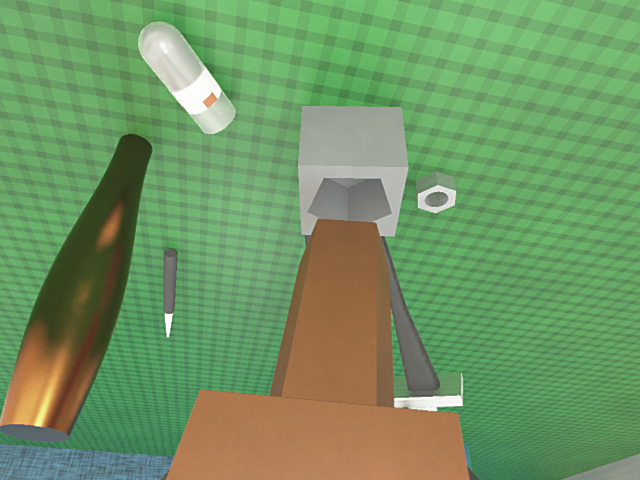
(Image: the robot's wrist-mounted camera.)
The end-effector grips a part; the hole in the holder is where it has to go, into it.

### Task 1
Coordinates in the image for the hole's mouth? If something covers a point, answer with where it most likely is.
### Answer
(350, 203)

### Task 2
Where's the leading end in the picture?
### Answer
(345, 252)

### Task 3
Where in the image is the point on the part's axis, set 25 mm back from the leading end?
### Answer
(341, 290)

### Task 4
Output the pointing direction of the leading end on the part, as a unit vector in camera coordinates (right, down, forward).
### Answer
[0.10, -0.53, 0.84]

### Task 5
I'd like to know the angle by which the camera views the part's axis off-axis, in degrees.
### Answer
33 degrees

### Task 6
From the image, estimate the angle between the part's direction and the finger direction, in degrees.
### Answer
32 degrees

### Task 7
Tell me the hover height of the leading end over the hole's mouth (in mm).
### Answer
29.4 mm

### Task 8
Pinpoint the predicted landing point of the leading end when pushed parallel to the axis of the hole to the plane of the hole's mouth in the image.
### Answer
(344, 197)

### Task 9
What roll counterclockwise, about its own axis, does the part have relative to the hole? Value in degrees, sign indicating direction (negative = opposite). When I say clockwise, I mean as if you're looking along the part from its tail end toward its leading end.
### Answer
0

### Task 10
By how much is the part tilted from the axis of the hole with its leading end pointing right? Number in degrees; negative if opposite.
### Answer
+3

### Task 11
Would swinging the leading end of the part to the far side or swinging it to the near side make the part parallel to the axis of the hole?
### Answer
near side

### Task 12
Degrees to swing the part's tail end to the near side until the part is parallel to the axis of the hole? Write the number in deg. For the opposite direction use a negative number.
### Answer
-22

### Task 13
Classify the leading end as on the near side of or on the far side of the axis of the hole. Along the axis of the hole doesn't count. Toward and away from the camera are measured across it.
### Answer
near side
